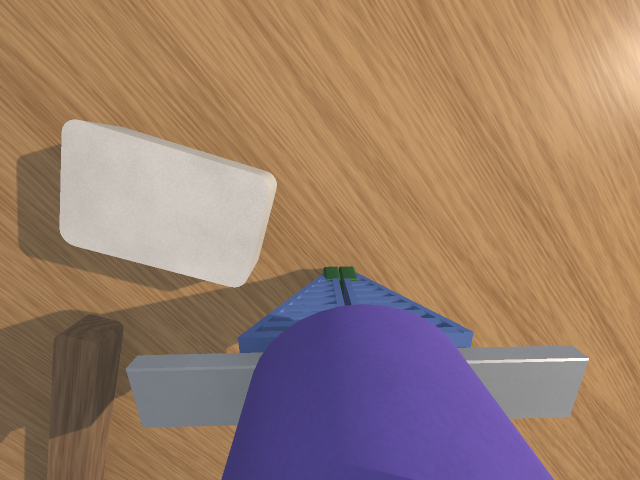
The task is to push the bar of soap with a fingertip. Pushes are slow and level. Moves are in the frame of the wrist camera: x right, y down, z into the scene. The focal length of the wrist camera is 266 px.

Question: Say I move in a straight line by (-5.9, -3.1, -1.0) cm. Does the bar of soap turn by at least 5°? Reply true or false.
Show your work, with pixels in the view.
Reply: The push goes from (338, 284) to (216, 223).
In the view, it goes mostly left.
The center of mass is at (176, 206). Projected to the push's height, it's at (181, 204).
The push's line passes through the center of mass.
Pushing left, through the center of mass, slides it with almost no turn.
Answer: false

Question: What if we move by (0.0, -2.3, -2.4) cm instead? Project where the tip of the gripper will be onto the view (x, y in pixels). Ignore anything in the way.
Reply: (342, 241)
